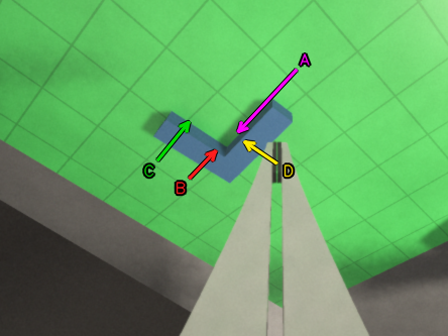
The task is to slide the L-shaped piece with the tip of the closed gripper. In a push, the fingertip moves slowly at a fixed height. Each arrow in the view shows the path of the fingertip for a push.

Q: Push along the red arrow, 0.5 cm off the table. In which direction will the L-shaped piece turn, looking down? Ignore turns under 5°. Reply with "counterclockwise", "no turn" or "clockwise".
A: no turn
